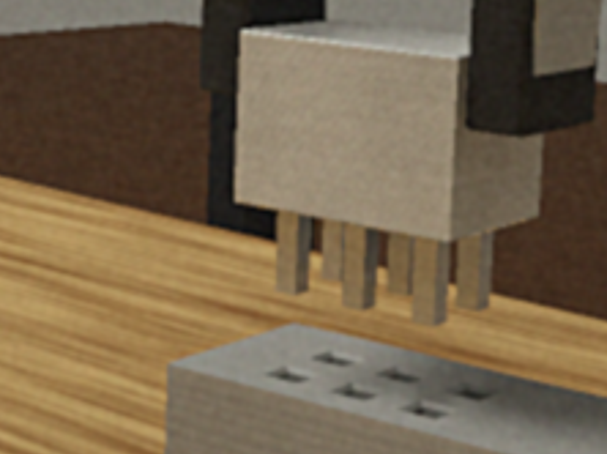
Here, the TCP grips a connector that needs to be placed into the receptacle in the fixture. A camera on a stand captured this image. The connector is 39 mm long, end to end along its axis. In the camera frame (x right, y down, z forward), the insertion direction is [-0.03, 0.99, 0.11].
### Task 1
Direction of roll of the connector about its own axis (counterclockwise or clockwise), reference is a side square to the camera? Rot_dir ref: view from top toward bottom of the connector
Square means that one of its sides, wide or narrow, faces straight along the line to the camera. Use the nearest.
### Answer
Clockwise
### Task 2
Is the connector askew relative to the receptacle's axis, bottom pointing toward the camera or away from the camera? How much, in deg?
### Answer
0°
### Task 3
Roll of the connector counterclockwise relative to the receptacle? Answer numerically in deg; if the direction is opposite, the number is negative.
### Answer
0
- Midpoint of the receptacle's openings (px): (380, 383)
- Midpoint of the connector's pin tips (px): (381, 299)
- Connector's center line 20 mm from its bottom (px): (387, 166)
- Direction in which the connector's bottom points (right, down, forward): [-0.03, 0.99, 0.11]
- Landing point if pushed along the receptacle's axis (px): (377, 382)
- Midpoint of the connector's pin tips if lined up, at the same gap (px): (384, 299)
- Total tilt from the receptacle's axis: 0°
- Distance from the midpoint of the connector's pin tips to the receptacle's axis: 0.5 mm
